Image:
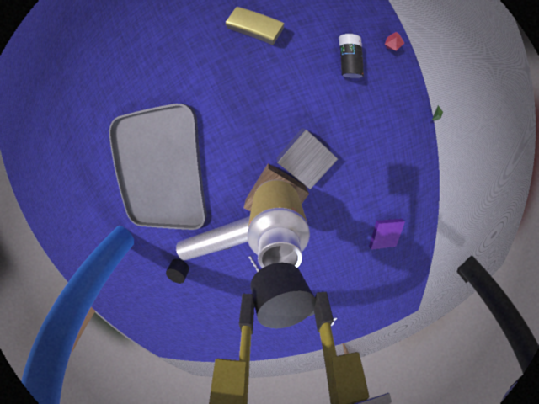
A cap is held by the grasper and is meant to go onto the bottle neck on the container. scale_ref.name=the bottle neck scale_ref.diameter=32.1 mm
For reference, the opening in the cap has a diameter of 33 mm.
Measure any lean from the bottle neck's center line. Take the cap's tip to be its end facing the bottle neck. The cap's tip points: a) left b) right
a
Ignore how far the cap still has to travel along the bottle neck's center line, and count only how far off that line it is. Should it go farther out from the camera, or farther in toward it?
Farther in toward the camera, 9 mm.
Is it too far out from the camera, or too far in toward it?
Too far out from the camera, 9 mm.
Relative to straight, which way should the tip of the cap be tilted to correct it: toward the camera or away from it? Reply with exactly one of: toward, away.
toward
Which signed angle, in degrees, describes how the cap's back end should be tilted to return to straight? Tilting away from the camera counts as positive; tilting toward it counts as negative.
+5°
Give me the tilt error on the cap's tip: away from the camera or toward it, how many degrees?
Away from the camera, 5°
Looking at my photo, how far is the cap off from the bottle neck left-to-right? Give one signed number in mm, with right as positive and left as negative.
-3 mm
